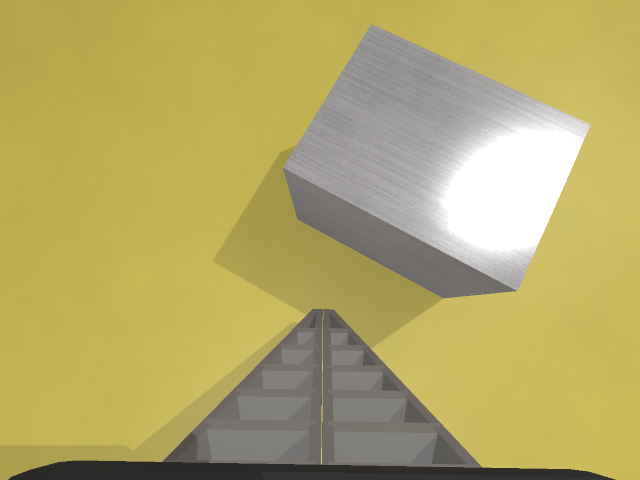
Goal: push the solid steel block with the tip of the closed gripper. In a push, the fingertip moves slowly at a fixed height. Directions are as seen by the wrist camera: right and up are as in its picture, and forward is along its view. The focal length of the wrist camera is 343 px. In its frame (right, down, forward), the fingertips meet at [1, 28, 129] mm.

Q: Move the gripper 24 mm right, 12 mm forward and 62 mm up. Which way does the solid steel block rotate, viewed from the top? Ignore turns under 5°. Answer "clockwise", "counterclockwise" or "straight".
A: clockwise

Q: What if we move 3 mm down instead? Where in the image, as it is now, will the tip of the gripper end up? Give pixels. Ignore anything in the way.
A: [323, 322]
